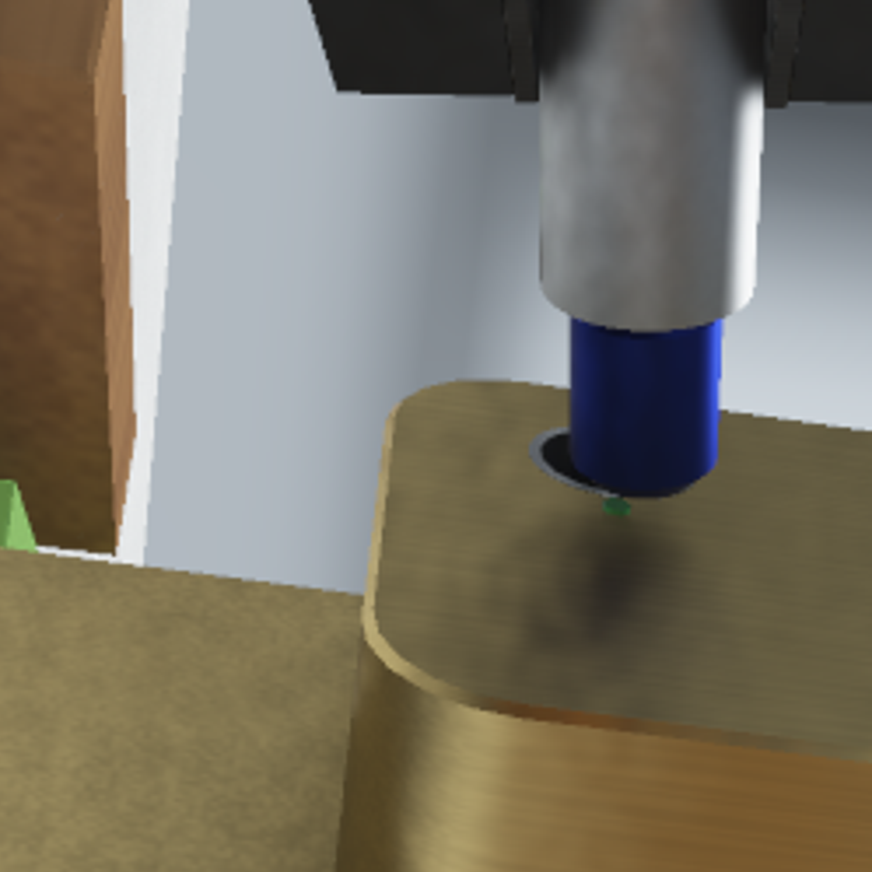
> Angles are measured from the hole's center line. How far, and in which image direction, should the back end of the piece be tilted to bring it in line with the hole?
8° to the right

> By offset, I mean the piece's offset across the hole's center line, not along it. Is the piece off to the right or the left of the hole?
It's off to the right.

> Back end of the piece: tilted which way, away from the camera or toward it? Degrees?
Toward the camera, 6°

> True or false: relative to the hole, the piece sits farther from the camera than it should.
False

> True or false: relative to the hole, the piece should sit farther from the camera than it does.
True
